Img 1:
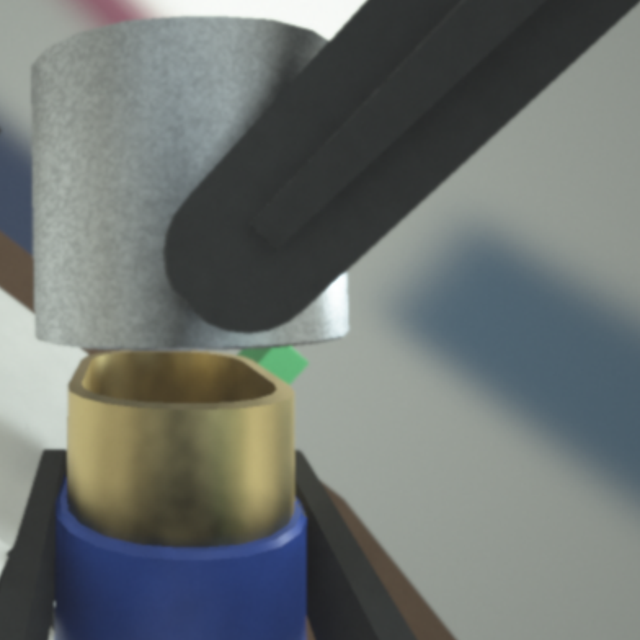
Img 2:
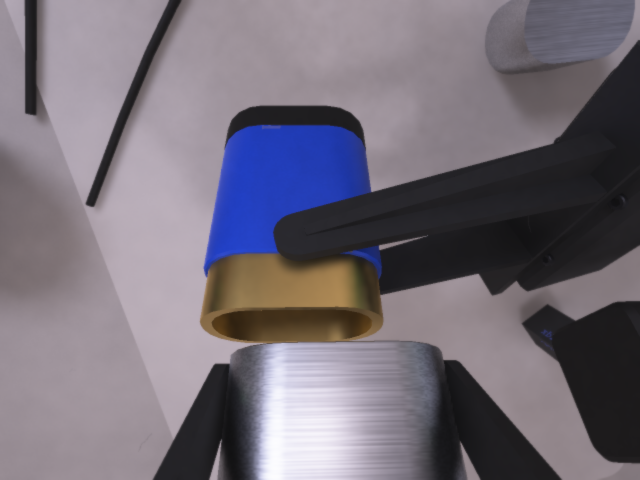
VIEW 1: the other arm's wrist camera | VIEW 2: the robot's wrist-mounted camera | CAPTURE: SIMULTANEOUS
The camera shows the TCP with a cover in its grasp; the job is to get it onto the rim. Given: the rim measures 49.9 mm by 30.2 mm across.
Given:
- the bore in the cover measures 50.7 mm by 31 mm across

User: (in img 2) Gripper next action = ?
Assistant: Shift the cover 11 mm left. Then push it straight on.
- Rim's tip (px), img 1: (172, 370)
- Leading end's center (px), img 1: (177, 323)
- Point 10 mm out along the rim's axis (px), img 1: (172, 306)
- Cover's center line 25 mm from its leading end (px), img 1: (174, 139)
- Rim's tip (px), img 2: (293, 327)
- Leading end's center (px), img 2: (335, 357)
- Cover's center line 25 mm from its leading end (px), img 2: (340, 470)
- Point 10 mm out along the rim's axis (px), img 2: (292, 364)
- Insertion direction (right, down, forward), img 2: [-0.02, -0.85, 0.53]
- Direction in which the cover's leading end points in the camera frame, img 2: [-0.02, -0.86, 0.51]
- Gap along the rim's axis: 8 mm
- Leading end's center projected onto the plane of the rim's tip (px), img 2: (333, 327)
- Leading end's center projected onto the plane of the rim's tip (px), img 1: (177, 385)
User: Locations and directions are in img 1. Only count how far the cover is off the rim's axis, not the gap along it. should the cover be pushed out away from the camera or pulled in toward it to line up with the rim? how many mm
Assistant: pushed out away from the camera, 11 mm
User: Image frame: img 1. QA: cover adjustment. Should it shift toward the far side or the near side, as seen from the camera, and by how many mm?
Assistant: Far side, 11 mm
